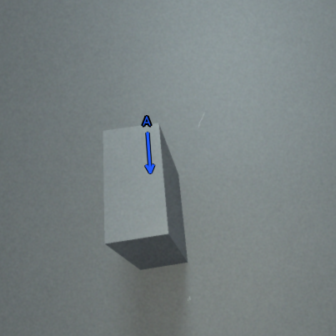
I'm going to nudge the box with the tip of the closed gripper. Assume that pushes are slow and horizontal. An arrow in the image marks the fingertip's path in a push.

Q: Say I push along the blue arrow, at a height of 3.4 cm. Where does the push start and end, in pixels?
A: From (147, 133) to (150, 172)

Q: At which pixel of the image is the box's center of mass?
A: (148, 202)

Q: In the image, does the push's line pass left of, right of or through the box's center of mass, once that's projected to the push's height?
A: Through it

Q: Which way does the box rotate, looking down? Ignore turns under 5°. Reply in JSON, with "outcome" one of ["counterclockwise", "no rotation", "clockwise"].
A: {"outcome": "no rotation"}
